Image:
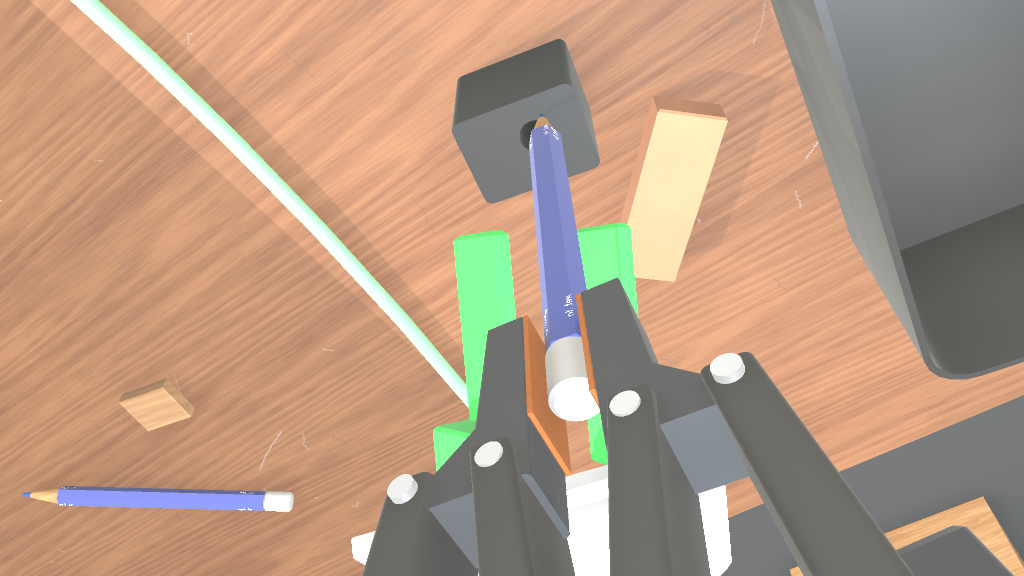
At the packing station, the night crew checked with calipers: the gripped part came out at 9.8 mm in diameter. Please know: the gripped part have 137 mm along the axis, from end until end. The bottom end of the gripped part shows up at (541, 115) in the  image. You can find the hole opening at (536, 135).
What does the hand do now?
Swing the gripped part's back end 5 degrees away from the viewer, pivoting on its leading end. Shift the gripped part 2 mm to the left and 8 mm away from the viewer. Then push it straight in.
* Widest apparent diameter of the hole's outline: 34 px
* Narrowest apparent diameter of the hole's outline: 31 px
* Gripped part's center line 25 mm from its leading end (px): (545, 146)
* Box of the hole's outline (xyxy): [519, 120, 553, 151]
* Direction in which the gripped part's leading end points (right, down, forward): [-0.01, -0.54, 0.84]
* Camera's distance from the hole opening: 26.4 cm
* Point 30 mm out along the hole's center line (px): (539, 184)
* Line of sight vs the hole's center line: 27 degrees
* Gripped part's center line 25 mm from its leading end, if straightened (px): (544, 154)
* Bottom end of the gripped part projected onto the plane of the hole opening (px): (541, 113)
